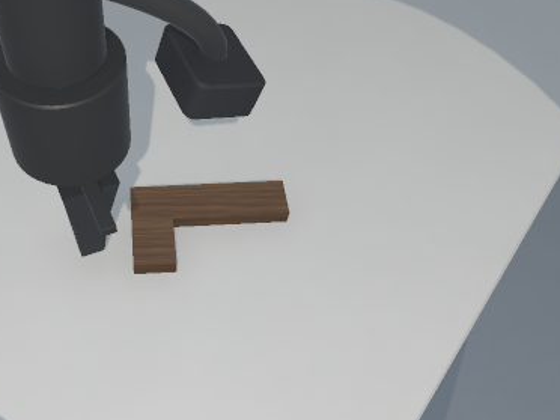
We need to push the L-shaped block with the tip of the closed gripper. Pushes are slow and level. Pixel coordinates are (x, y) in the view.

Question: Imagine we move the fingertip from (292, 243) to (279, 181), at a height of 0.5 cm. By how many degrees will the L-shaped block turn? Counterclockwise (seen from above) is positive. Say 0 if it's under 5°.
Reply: 25
